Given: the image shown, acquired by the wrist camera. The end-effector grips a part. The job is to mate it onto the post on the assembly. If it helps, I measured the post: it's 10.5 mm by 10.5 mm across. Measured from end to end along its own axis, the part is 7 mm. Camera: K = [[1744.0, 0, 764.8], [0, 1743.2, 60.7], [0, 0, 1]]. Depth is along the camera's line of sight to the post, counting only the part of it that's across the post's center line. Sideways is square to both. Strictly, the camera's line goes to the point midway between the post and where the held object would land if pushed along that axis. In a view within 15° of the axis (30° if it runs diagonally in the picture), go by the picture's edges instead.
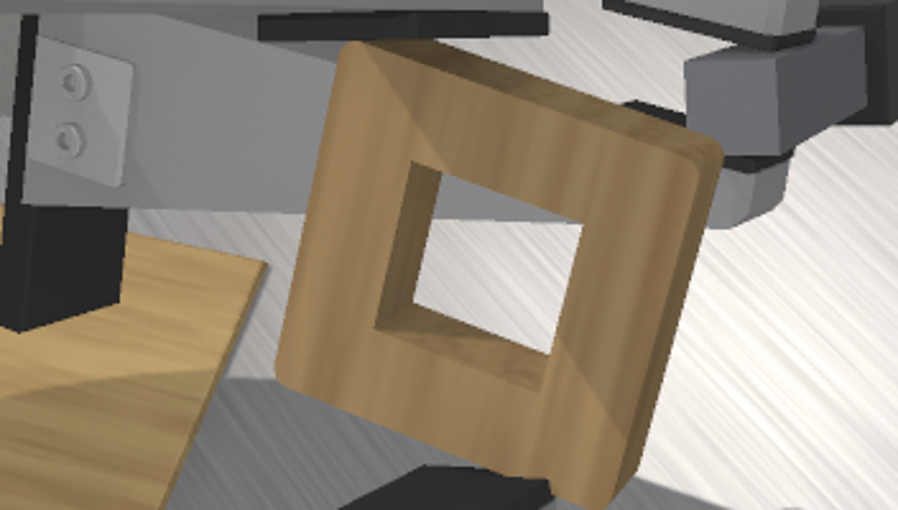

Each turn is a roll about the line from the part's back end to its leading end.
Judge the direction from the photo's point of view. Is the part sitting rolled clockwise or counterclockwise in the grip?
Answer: clockwise
